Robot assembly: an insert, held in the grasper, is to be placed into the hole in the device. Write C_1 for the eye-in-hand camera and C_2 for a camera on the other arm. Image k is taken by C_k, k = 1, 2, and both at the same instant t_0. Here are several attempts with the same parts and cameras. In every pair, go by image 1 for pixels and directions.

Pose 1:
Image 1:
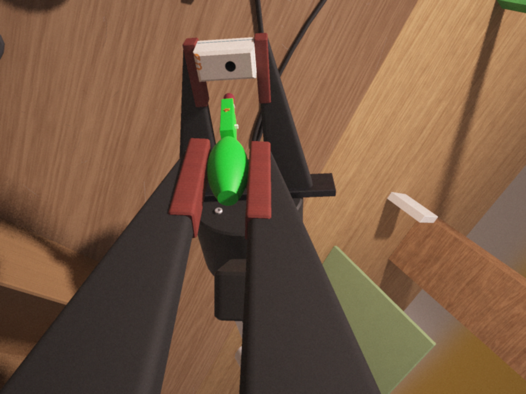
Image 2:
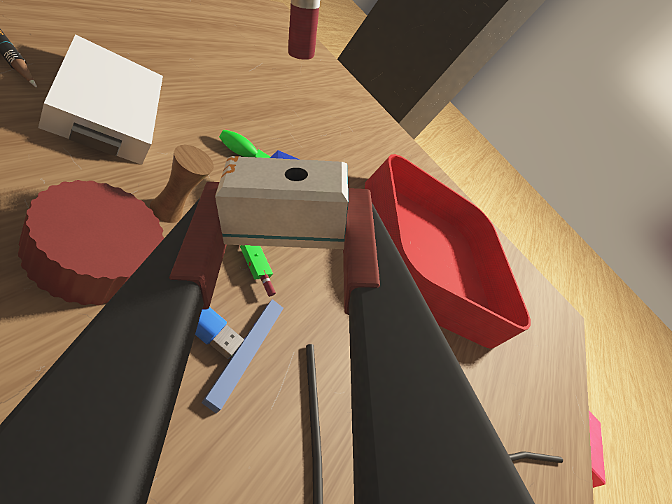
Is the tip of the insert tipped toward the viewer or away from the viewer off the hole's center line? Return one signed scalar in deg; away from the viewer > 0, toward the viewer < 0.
3
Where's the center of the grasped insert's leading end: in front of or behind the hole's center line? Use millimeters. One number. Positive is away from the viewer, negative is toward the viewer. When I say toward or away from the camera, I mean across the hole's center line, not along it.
1.8
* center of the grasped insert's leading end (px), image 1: [229, 97]

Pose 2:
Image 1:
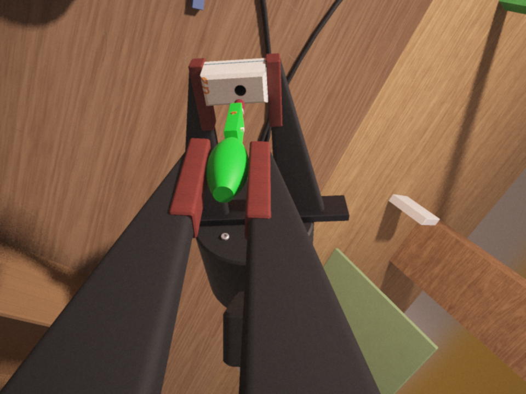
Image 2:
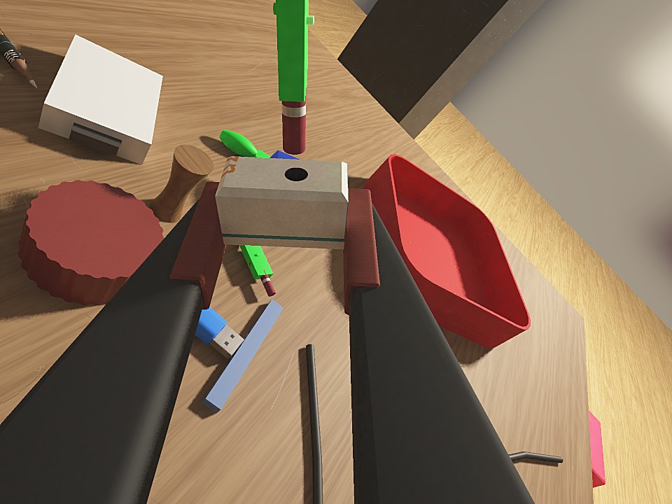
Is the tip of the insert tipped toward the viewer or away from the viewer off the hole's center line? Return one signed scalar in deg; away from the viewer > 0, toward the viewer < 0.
6
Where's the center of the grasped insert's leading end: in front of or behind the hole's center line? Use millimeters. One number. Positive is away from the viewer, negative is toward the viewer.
2.3
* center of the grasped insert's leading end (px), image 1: [239, 103]

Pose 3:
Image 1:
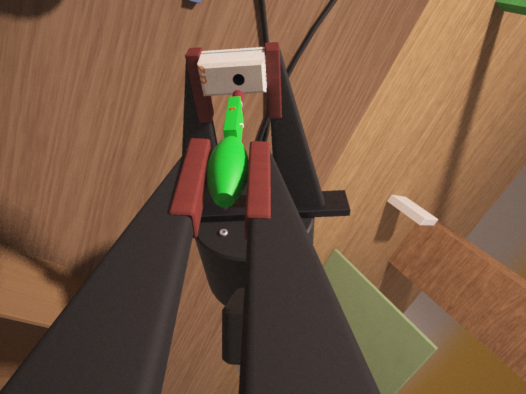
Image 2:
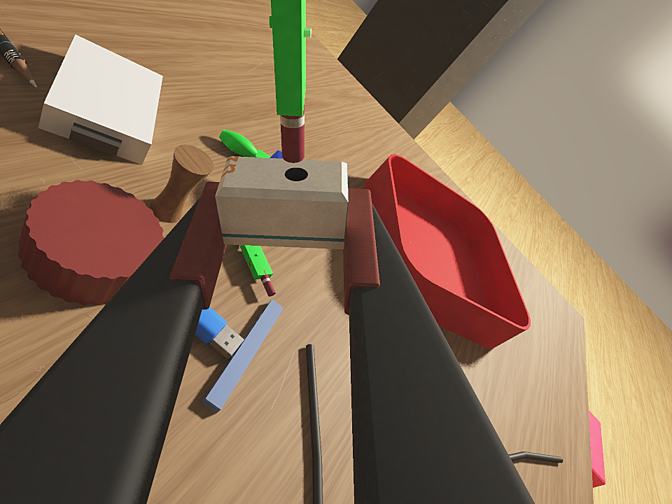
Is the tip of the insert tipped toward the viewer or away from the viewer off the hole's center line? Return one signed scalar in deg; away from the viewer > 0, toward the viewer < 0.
0
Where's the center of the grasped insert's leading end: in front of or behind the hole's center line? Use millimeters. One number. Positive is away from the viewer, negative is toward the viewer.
3.5
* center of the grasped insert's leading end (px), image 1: [238, 94]
